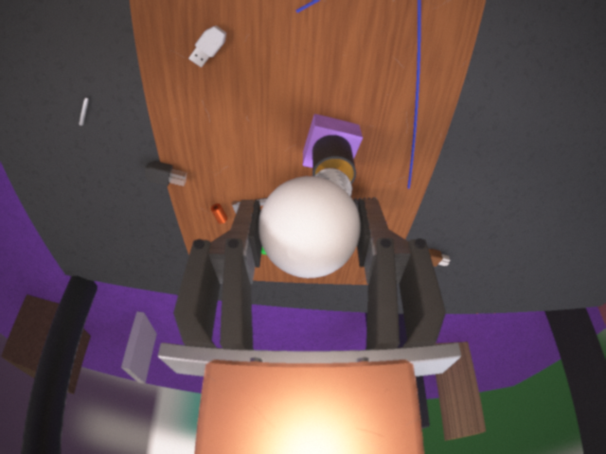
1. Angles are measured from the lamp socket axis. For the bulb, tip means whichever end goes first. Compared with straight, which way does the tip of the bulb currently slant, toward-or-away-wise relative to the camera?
Away from the camera
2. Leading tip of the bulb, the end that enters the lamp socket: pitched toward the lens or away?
Away
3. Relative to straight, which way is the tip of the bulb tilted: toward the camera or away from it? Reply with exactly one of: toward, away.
away
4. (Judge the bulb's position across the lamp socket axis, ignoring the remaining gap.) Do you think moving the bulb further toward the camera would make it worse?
Yes
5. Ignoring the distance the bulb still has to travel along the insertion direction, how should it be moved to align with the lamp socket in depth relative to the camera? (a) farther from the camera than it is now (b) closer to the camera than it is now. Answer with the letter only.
a
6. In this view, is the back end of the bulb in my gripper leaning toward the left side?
Yes
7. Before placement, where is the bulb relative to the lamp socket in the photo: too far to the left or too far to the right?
It's too far to the left.
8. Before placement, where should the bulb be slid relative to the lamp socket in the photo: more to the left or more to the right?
It should be slid more to the right.
